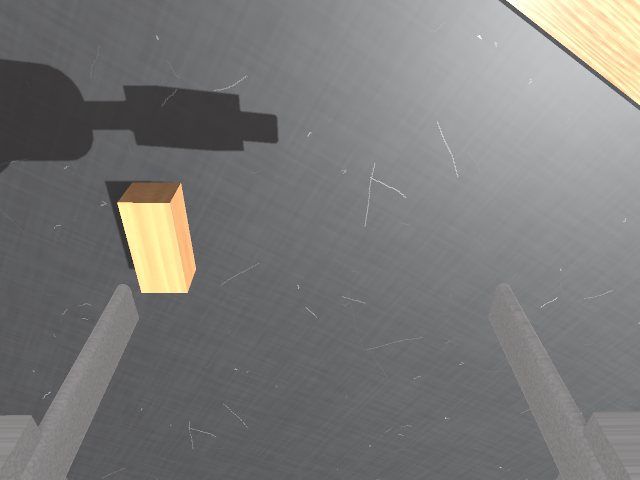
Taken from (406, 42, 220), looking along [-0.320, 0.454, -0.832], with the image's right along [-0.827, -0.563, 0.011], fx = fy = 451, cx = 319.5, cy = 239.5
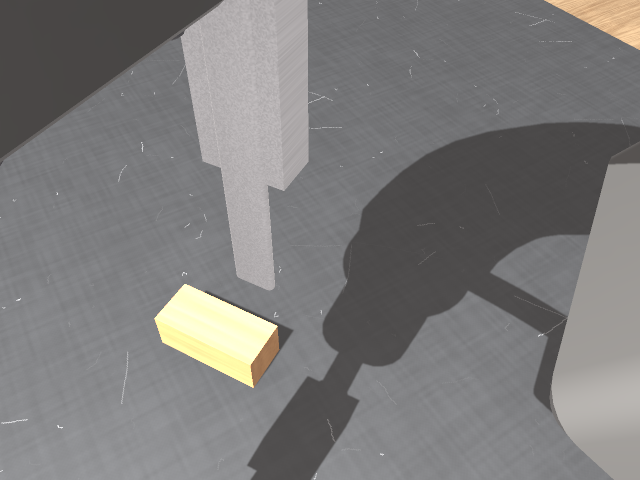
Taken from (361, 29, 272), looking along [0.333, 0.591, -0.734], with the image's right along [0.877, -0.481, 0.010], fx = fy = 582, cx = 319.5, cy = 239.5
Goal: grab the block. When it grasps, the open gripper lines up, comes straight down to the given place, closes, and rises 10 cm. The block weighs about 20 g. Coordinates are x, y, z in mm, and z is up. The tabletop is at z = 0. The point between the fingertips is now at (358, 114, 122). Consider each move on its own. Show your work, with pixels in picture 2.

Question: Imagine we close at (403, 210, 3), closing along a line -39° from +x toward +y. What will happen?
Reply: Open fingertips: (134, 318) and (315, 348)
Their height above the table: 3 mm
Way in: clear.
The fingers overlap it by 20 mm from their tips.
Width at the pads: 61 mm
Once gripped, the pads press on it about 10° from head-on.
Weight: about 20 g
Center of mass: (218, 334), 7 mm horizontally from the middle of where it's gripped
The pads can hold that.
Answer: It's held firmly, and lifts cleanly.

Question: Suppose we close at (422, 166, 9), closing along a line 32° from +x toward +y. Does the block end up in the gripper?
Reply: Open fingertips: (231, 462) and (338, 304)
Their height above the table: 9 mm
Way in: clear.
Between the pads: nothing. They close 8 mm to the side of it.
Answer: No
